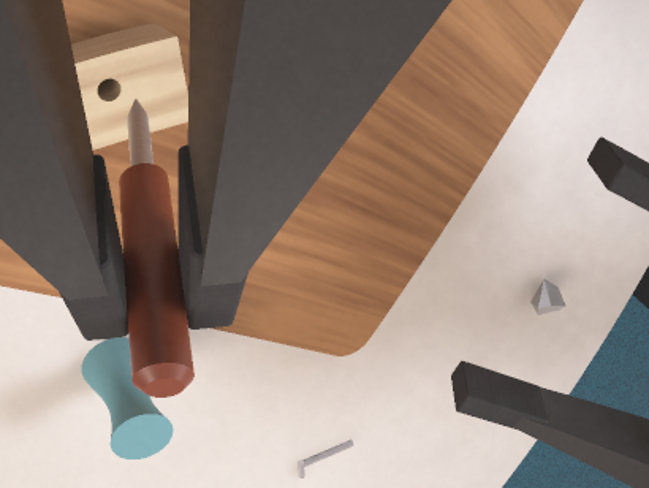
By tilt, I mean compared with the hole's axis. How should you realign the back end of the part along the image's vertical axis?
Tilt it up
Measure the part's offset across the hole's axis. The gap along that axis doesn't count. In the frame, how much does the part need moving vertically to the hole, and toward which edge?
4 mm, toward the bottom edge
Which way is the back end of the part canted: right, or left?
It's canted left.
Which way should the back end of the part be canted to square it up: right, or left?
It should be canted right.
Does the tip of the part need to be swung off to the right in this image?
No.
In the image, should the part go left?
Yes
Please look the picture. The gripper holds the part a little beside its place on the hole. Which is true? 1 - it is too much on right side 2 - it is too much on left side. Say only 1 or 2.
1
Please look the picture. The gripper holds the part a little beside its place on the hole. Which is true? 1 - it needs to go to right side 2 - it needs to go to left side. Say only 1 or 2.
2
